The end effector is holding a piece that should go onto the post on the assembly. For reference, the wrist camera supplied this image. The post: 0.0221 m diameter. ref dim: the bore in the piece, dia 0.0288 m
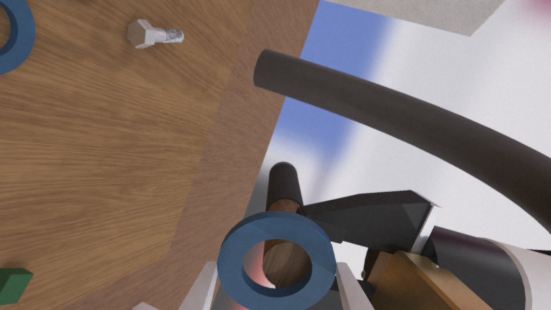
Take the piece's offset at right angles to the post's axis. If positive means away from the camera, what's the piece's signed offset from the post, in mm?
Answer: -5.2 mm

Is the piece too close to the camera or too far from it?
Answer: Too close

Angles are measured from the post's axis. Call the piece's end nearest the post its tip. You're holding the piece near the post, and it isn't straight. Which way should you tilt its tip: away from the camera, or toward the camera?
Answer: away

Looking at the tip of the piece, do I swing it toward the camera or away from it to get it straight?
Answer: Away

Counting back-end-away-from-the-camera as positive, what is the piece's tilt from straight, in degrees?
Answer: 8.3 degrees

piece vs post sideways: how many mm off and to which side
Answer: 4.7 mm, left

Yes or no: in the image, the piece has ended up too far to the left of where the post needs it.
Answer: Yes

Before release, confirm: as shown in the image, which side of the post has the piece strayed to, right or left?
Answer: Left
